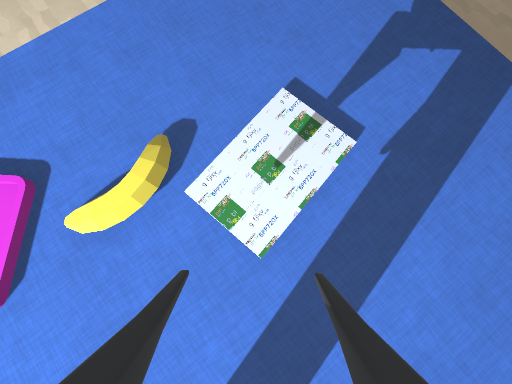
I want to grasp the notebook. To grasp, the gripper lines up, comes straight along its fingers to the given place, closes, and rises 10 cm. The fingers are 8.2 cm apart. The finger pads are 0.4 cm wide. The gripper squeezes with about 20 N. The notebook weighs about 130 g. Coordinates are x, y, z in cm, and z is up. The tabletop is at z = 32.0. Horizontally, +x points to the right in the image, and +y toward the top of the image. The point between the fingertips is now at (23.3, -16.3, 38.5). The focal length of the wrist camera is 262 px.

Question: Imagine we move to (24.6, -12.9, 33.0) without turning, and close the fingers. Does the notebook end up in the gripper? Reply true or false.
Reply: false
